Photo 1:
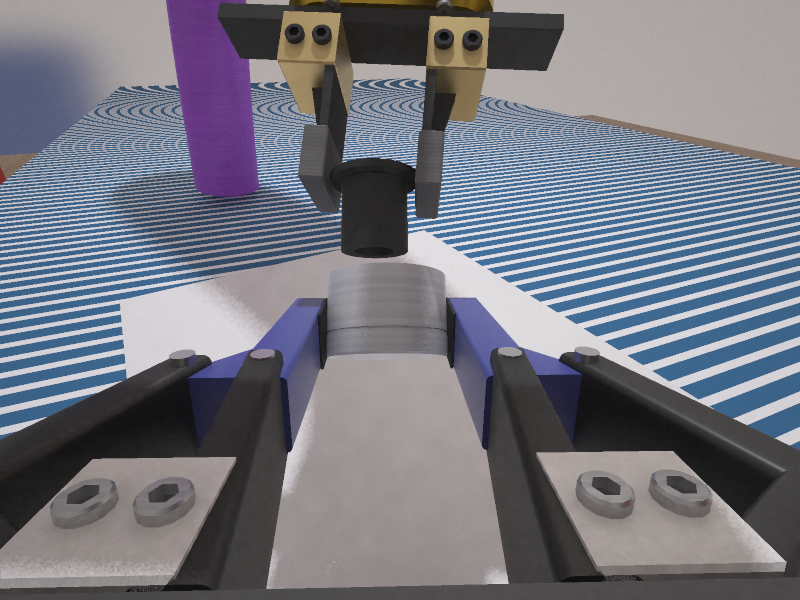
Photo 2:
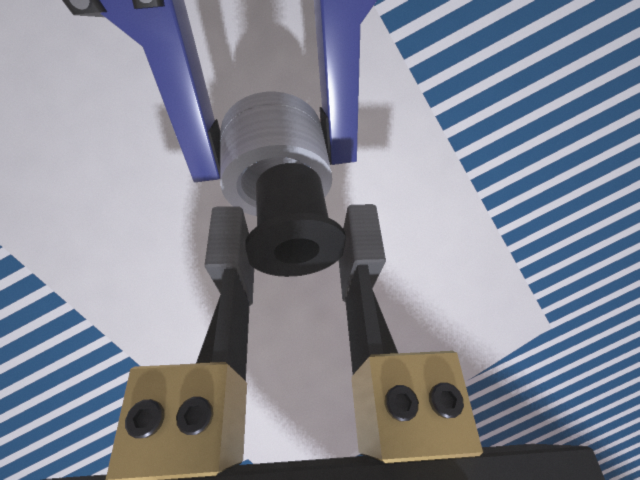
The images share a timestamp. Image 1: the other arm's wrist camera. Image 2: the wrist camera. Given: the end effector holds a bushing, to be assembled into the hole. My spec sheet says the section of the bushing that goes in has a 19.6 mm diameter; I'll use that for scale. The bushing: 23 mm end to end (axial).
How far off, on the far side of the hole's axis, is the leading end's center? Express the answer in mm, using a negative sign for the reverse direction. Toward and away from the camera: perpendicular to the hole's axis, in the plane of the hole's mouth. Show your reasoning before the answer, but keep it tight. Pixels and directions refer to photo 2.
Photo 2: leading end at (289, 188), hole at (278, 186)
Photo 1: leading end at (374, 251), hole at (386, 278)
Let g be the gap along the axis, d the offset away from photo 2's camera, and s the offset to the right in photo 2
s ≈ 3.3 mm
In photo 2 it looks 0.7 mm out along the axis: 0.77 g + 0.64 d - 0.01 s = 0.7
In photo 1 it looks 7.8 mm out along the axis: 0.97 g - 0.23 d - 0.01 s = 7.8
Solving: g = 6.5 mm, d = -6.7 mm
Final answer: -6.7

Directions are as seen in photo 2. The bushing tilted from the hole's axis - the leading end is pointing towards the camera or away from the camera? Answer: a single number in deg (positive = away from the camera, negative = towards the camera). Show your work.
If it were straight, the bushing would be seen about 51° from end-on
It's seen about 46° from end-on
Its rear end leans 51 - 46 = 5° towards the camera, so its leading end points away from the camera
Final answer: 5

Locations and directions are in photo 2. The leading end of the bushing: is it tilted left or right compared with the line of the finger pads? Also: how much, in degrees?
5° left
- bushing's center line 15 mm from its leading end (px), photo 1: (374, 201)
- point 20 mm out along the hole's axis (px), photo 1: (386, 216)
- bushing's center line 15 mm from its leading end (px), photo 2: (294, 228)
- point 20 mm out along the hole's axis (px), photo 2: (283, 239)
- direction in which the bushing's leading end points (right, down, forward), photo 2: [-0.14, -0.82, 0.56]
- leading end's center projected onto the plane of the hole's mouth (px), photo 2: (286, 171)
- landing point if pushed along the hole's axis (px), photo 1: (374, 273)

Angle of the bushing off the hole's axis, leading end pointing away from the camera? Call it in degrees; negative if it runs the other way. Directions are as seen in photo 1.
5

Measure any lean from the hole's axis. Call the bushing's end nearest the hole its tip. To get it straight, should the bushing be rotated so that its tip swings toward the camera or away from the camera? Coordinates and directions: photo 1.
Toward the camera

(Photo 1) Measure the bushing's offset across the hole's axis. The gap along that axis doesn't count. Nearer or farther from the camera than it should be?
nearer

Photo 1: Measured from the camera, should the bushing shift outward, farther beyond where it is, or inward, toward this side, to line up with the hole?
Outward
